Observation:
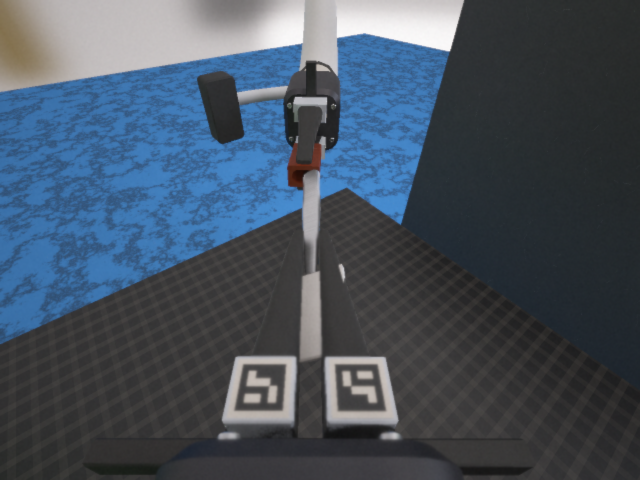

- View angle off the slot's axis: 26.5°
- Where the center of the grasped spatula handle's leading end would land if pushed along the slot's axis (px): (312, 165)
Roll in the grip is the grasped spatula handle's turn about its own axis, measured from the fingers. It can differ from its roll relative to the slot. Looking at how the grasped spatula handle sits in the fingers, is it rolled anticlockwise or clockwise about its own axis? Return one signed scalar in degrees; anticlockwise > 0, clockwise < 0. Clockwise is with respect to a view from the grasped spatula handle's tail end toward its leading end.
24.4
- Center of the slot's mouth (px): (303, 176)
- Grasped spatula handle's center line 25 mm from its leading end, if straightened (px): (309, 189)
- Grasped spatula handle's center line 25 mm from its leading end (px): (311, 189)
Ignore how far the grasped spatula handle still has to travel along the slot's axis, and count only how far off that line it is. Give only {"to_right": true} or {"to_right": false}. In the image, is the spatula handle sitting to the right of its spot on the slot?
{"to_right": true}
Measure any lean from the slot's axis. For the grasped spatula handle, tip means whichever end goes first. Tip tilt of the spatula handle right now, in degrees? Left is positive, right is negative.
+3.5°
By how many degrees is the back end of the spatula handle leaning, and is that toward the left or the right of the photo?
3.5°, toward the right.
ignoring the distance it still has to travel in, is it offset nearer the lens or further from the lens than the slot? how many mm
nearer the lens, 11 mm
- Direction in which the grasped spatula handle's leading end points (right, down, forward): [0.00, -0.63, 0.77]
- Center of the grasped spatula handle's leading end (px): (311, 172)
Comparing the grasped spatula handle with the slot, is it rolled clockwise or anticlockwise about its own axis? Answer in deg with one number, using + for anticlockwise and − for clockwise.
24.4
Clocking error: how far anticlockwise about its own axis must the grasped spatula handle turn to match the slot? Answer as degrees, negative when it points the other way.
-24.4
